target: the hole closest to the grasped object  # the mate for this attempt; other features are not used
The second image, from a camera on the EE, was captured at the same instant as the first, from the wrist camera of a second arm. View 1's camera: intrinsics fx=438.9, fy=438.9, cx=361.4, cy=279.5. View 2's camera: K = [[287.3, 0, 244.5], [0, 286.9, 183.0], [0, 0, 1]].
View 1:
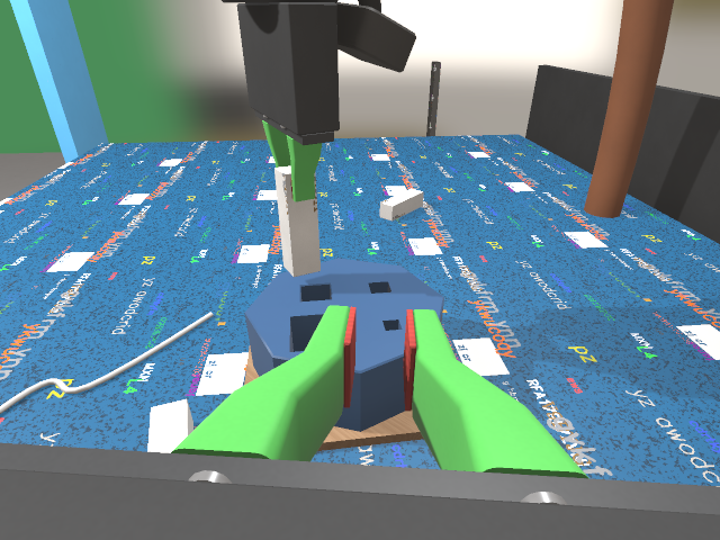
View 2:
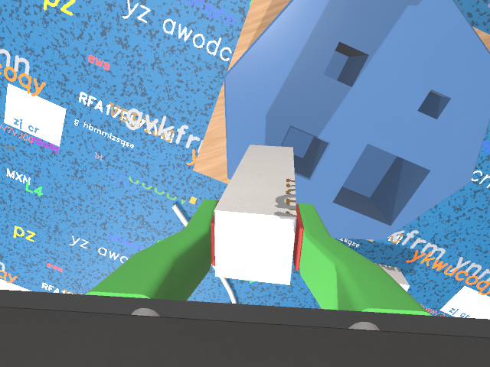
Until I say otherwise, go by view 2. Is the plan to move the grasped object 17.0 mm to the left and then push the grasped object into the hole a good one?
No. That move goes the wrong way. Swing the grasped object's rear end 3° to the right and 2° further from the camera, pivoting on its tip. Turn it 21° clockwise, as seen from its rear end. Move the grasped object 17.0 mm to the right. Then guide it straight in.
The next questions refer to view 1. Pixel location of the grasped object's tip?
[302, 269]
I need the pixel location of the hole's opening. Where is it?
[315, 292]
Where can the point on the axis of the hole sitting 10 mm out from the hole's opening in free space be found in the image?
[315, 280]
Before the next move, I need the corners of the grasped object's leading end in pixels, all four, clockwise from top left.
[284, 266], [309, 261], [320, 271], [294, 277]
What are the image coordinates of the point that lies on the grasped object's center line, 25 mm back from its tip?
[299, 238]
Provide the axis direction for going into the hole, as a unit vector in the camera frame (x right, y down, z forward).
[0.00, 0.86, 0.51]
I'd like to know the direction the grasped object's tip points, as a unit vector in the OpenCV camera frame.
[0.01, 0.89, 0.45]
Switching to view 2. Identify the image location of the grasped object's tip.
[270, 166]
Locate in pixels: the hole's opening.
[300, 154]
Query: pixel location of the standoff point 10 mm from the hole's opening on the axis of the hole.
[302, 159]
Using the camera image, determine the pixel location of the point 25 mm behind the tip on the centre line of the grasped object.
[266, 183]
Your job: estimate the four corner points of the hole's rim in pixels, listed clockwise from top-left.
[291, 127], [329, 143], [310, 179], [273, 164]
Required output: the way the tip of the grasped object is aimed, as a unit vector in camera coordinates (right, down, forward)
[0.14, -0.36, 0.92]
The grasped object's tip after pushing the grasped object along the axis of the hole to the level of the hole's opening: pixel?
[270, 158]
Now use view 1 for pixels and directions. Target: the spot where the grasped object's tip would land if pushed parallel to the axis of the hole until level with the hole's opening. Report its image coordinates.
[303, 283]
